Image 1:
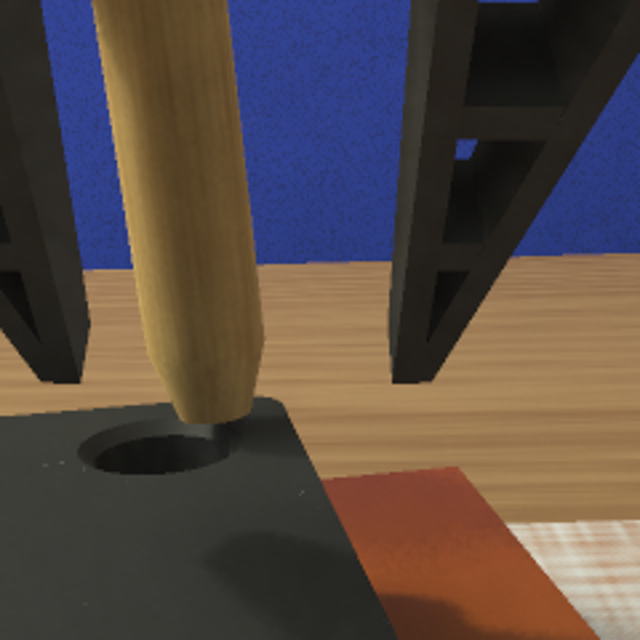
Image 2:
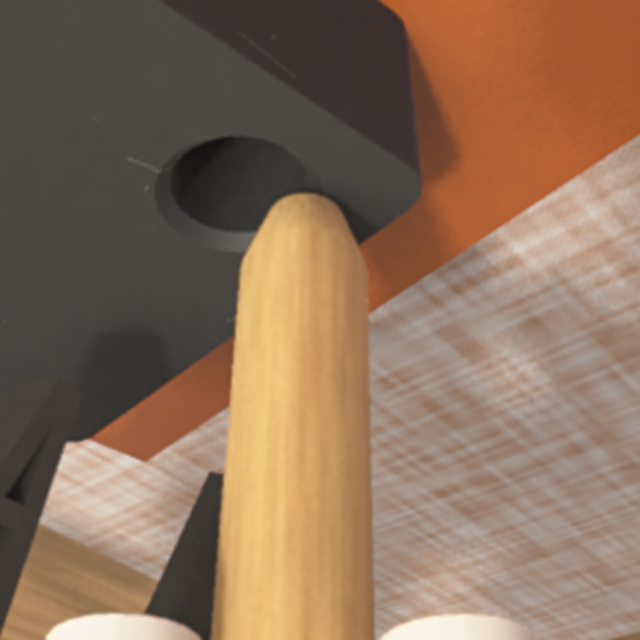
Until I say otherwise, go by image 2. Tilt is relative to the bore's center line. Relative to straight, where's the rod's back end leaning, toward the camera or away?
It's leaning toward the camera.
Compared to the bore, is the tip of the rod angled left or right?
Right.
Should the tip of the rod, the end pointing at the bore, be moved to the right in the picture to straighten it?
No
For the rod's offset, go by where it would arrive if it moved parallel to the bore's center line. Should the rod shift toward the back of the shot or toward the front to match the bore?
Toward the front
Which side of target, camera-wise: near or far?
Far.
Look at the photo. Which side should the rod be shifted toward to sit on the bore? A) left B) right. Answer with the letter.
A
